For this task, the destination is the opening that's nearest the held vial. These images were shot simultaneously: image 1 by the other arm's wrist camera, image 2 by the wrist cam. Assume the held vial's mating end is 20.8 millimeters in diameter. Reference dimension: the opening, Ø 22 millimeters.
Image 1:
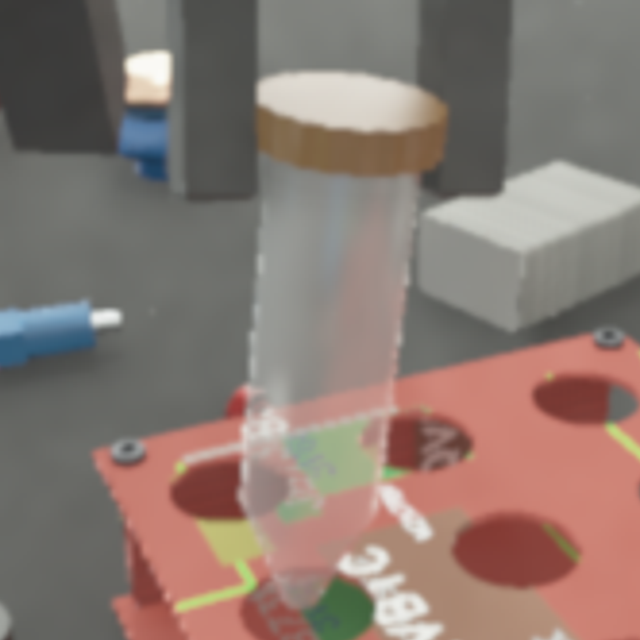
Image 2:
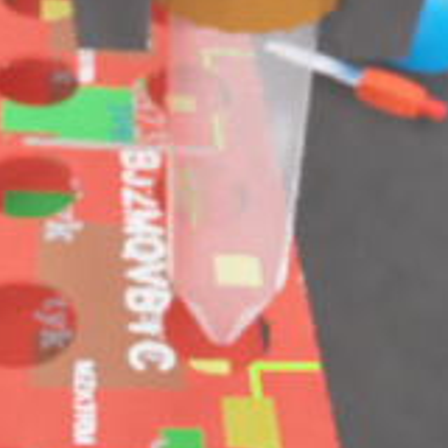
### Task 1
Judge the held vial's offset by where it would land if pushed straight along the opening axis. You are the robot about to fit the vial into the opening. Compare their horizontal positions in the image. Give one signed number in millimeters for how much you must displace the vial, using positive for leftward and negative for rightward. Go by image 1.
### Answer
-1.5 mm

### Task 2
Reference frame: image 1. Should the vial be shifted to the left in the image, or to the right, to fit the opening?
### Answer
It should be shifted to the right.

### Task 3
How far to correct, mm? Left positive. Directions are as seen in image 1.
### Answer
-1.5 mm

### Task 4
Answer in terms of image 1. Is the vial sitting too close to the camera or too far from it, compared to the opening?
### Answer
Too far

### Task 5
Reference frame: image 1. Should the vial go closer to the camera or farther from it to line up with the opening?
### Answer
Closer

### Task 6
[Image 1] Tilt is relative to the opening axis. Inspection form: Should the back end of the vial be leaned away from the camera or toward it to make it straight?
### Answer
The back end should be leaned 2.0° toward the camera.

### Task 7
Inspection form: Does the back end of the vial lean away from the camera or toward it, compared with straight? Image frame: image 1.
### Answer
The back end leans 2.0° away from the camera.

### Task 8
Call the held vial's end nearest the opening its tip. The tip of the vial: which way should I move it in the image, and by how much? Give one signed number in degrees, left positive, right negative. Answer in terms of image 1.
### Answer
-6.8°

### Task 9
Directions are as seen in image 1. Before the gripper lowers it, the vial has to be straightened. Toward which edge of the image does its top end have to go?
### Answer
Left

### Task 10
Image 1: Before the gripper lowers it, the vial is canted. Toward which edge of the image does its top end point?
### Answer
Right
